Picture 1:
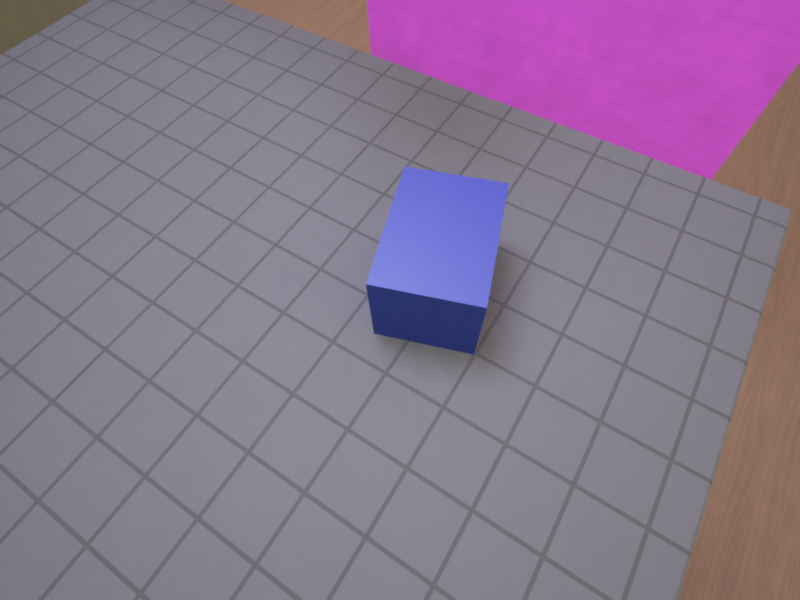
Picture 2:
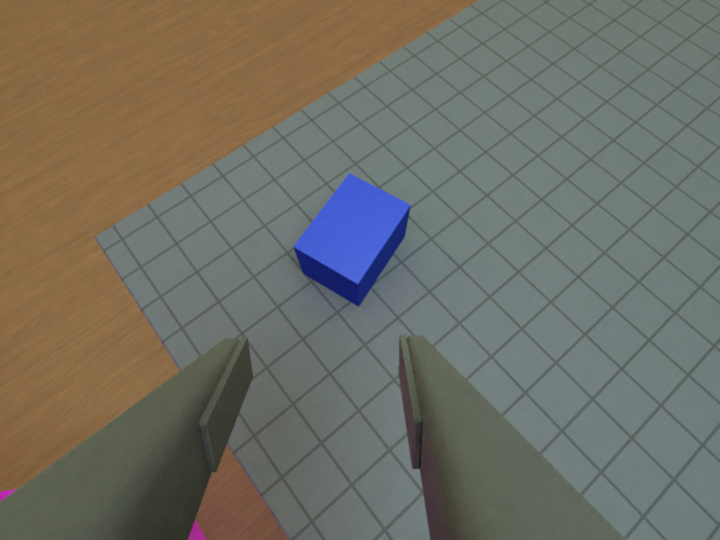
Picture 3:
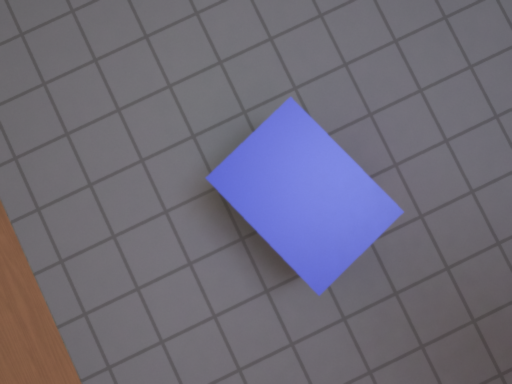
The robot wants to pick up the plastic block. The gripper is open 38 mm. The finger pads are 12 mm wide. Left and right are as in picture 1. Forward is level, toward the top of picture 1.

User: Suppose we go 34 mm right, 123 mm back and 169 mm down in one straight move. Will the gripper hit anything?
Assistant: Yes.
